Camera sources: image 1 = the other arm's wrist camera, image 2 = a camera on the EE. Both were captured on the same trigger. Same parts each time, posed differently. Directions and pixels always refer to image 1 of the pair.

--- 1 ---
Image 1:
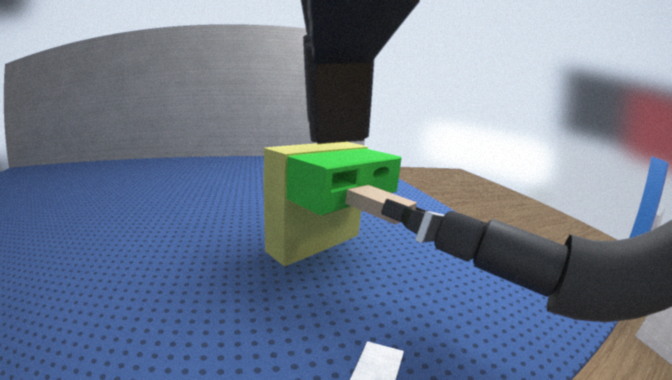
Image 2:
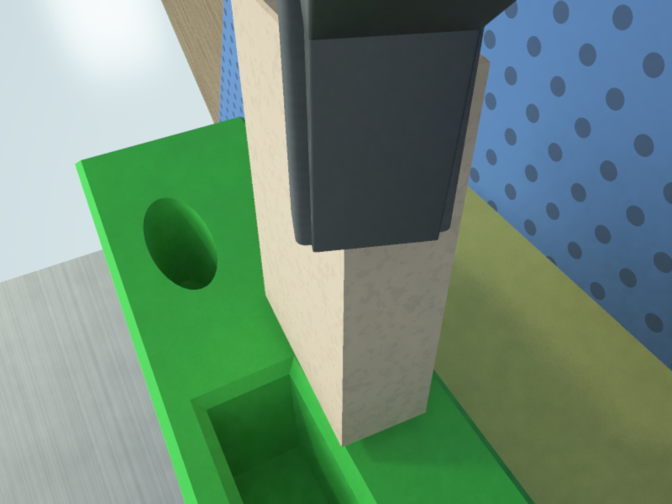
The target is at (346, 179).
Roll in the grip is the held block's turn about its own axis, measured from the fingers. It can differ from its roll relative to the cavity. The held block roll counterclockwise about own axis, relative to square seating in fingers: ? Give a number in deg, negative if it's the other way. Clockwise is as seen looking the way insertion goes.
16
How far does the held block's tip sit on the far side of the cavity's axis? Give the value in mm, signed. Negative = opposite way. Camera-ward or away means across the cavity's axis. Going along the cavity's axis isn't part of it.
21
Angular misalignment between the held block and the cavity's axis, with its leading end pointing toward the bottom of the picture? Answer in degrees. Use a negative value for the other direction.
-1
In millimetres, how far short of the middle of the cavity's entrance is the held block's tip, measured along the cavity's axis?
3 mm

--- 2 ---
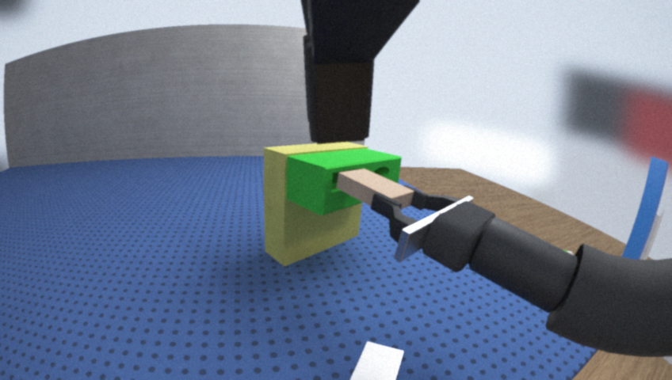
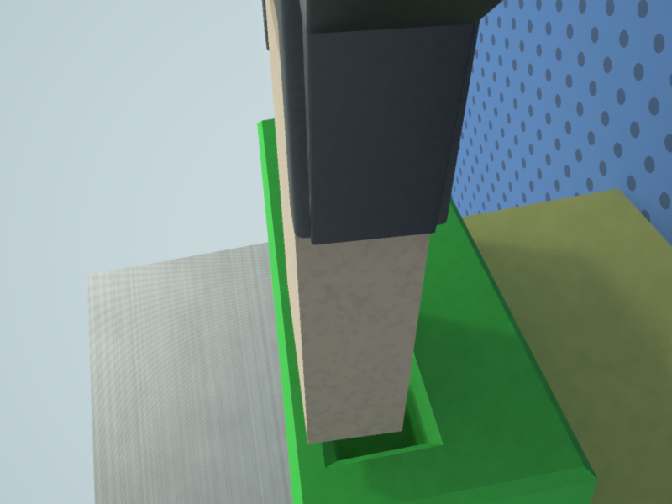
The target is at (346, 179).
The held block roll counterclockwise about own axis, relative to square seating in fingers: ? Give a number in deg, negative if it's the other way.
0
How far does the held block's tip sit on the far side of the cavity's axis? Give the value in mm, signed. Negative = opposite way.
-4
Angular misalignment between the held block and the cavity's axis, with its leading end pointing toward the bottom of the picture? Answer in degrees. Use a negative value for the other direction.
-7
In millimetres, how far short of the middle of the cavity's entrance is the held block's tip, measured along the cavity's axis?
7 mm
